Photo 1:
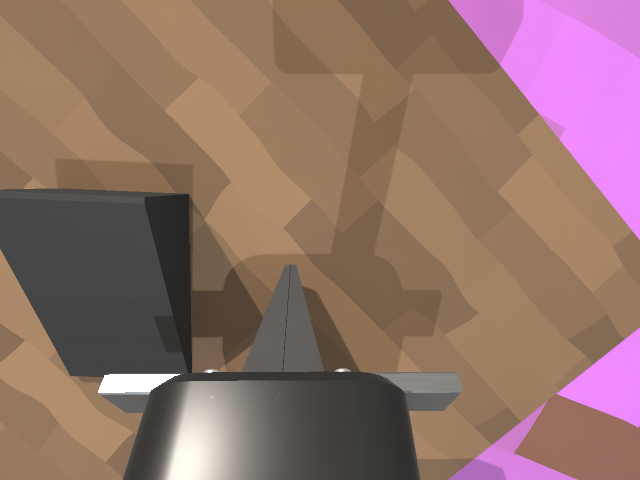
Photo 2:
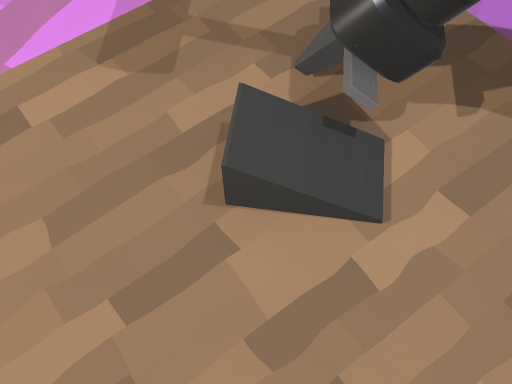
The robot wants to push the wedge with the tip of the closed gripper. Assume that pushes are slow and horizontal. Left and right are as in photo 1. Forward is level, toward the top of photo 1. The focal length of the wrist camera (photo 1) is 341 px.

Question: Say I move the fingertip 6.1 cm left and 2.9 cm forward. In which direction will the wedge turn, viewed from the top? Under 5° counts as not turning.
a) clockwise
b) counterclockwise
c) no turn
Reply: b

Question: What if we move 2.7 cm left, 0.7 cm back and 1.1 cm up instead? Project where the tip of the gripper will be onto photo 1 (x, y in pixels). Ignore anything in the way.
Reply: (217, 297)

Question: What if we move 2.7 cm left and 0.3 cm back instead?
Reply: (225, 279)
